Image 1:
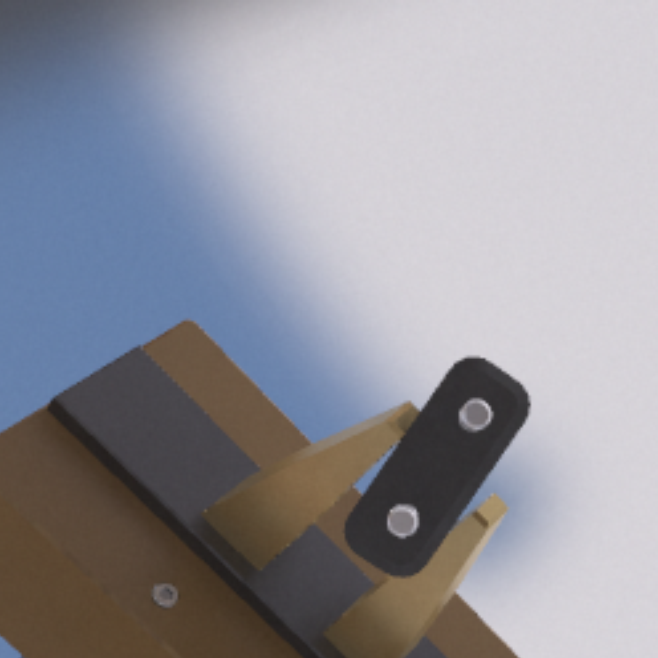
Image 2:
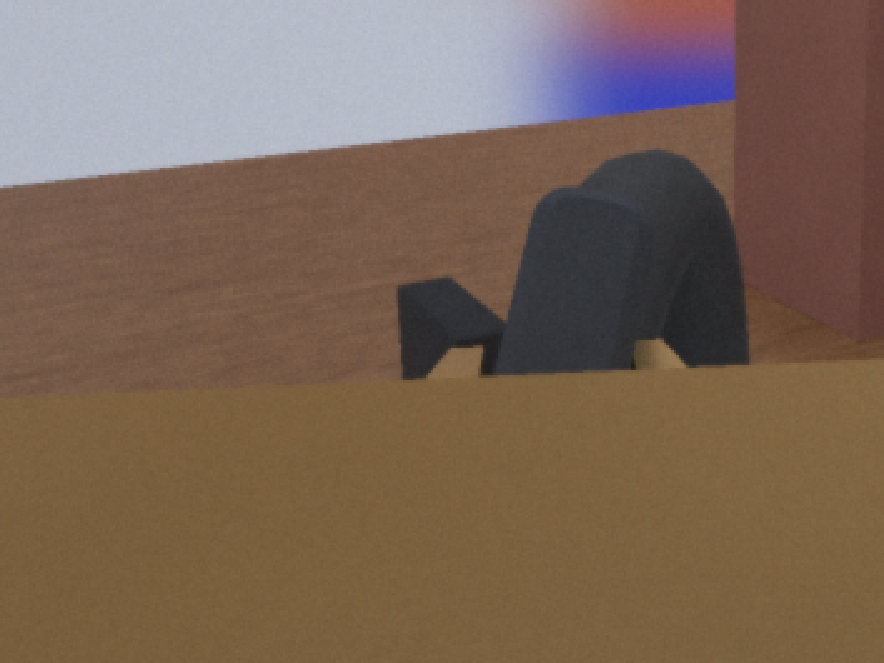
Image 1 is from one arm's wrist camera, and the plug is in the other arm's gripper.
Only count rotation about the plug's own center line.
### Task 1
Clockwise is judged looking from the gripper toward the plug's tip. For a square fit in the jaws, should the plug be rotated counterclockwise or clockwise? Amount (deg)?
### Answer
13° counterclockwise
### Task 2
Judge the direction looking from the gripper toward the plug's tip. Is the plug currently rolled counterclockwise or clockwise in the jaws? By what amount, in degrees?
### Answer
13° clockwise
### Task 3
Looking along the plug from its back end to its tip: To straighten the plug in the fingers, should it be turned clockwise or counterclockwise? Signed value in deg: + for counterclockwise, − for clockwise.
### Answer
13
